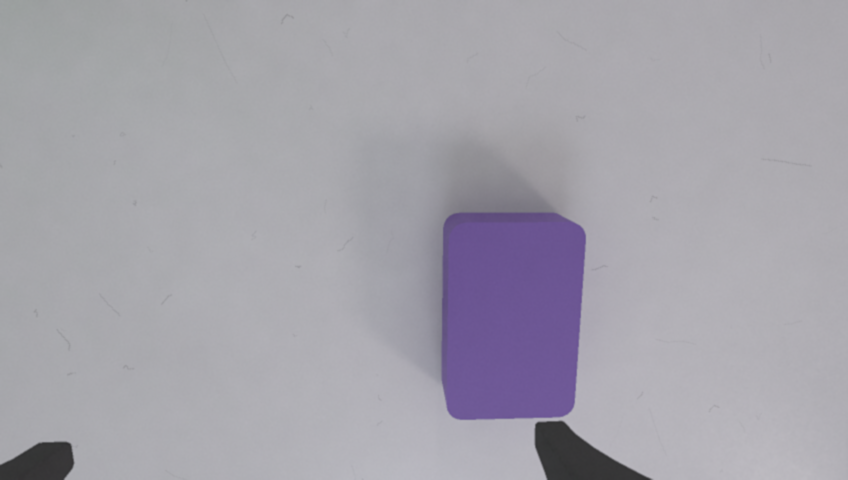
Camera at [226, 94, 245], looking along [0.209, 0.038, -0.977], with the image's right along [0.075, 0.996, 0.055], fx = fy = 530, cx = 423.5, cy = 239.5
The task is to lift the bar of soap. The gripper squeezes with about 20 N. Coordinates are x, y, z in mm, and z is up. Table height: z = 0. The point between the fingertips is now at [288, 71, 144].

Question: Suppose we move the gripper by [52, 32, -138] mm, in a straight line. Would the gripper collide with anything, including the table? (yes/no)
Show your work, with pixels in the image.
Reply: Path of the gripper's tip: [308, 443] to [432, 367]
Height above the table: 144 mm to 6 mm
After 129 mm, a finger hits the bar of soap at [540, 363].
Answer: yes

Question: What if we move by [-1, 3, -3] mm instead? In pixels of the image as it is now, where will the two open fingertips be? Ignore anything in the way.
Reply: [93, 441] and [543, 422]

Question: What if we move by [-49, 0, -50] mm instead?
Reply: [141, 186] and [483, 179]
